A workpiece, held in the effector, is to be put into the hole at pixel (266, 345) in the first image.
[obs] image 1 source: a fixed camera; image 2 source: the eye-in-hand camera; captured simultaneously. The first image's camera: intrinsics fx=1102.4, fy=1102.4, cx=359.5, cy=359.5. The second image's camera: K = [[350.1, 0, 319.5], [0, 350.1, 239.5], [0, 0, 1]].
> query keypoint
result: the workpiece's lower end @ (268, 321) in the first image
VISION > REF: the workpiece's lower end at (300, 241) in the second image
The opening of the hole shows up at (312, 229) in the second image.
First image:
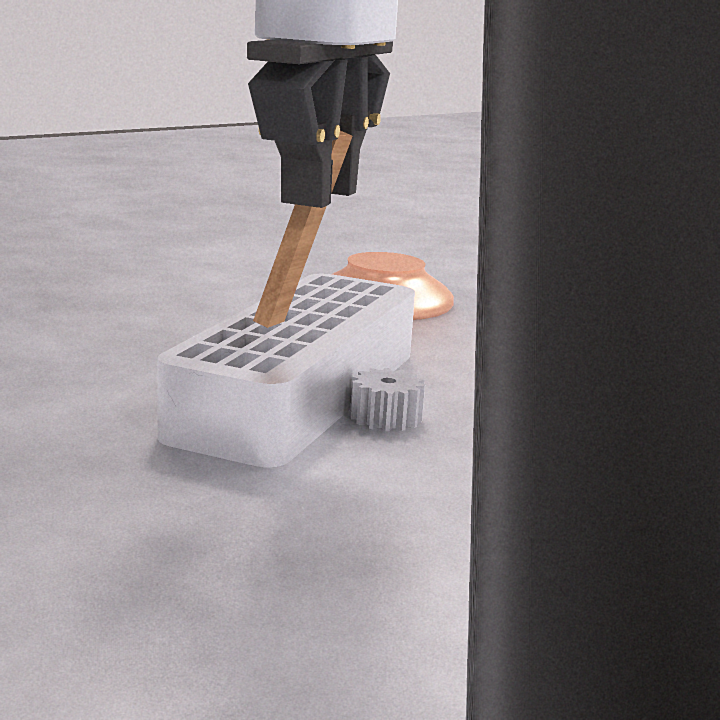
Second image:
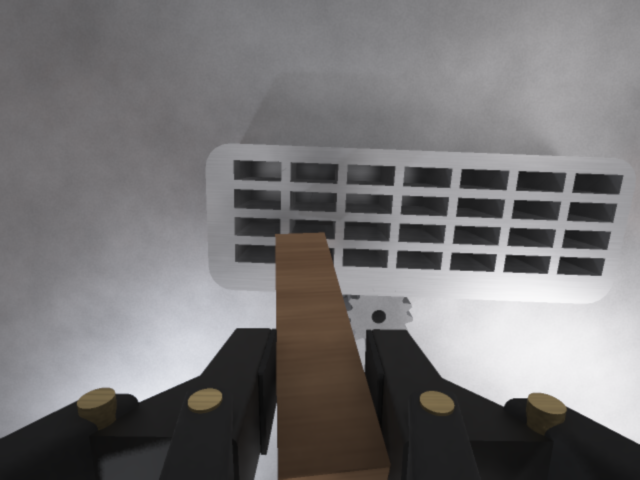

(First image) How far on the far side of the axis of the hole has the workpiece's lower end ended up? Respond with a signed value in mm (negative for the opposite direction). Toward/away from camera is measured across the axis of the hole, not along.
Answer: -4.6
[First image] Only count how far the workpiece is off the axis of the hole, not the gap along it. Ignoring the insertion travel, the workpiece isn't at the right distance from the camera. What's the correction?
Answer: Move it farther from the camera.
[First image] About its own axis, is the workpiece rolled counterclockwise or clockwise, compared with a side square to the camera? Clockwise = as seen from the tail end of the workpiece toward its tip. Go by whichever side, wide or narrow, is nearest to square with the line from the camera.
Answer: Clockwise
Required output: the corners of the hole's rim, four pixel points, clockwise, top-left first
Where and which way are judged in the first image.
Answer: (248, 349), (268, 338), (284, 341), (265, 352)
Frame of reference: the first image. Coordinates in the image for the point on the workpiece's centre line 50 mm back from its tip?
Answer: (310, 206)
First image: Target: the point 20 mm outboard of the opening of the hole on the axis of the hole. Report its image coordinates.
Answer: (268, 298)
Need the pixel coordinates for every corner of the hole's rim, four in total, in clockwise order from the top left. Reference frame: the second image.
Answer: (289, 219), (335, 220), (334, 239), (289, 237)
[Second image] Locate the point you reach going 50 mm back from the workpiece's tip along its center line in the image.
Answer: (314, 342)
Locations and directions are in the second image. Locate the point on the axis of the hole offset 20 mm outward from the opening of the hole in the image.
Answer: (310, 240)
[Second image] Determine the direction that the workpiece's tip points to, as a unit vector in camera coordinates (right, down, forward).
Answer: [-0.12, -0.47, 0.88]
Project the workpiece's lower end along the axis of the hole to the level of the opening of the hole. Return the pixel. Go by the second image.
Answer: (301, 235)
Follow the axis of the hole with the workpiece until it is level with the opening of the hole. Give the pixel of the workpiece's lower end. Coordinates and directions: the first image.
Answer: (267, 349)
